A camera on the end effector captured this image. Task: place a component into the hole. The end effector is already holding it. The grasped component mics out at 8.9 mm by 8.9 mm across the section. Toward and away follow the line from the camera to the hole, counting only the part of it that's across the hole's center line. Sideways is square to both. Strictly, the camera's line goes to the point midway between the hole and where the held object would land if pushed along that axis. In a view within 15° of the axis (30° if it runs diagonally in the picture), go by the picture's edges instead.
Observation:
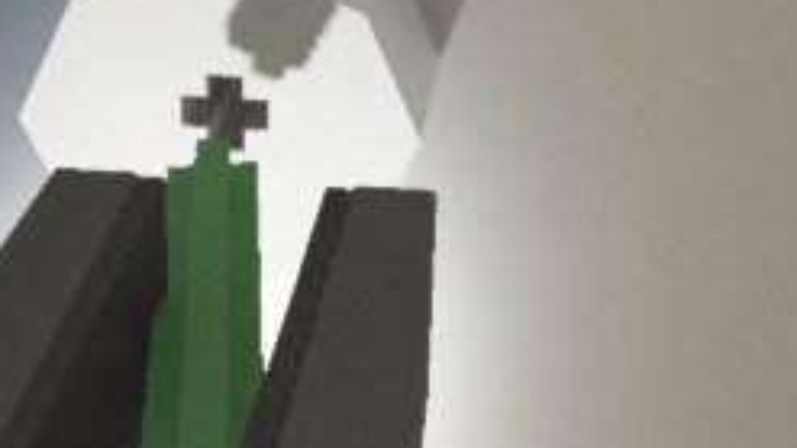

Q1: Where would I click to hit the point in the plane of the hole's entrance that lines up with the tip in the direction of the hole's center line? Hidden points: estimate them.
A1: (235, 127)
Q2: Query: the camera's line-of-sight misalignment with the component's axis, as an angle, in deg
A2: 26 deg
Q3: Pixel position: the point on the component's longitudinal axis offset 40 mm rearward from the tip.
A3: (205, 412)
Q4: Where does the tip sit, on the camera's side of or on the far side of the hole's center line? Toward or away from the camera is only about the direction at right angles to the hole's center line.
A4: Far side
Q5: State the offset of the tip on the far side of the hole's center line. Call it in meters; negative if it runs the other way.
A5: 0.001
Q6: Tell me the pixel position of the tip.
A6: (212, 178)
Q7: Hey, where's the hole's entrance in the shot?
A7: (225, 113)
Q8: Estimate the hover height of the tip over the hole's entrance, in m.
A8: 0.010 m
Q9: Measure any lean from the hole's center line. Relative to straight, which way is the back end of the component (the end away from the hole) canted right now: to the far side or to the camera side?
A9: Camera side
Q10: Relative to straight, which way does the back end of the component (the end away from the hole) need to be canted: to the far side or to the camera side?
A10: Far side
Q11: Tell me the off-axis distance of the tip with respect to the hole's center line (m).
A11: 0.002 m
